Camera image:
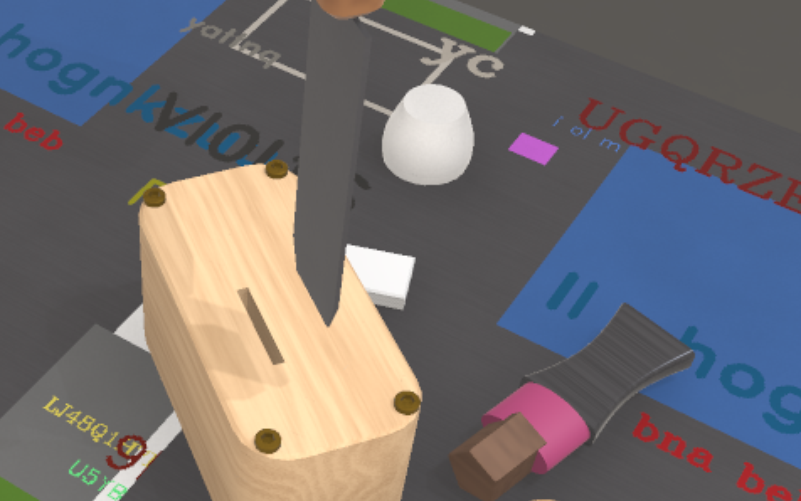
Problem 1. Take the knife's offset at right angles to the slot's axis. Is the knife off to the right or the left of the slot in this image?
The right
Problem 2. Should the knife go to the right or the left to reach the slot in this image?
The left
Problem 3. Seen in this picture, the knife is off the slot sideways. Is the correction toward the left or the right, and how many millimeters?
Toward the left, 10.8 mm
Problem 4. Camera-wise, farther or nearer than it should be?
Nearer
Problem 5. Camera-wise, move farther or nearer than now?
Farther
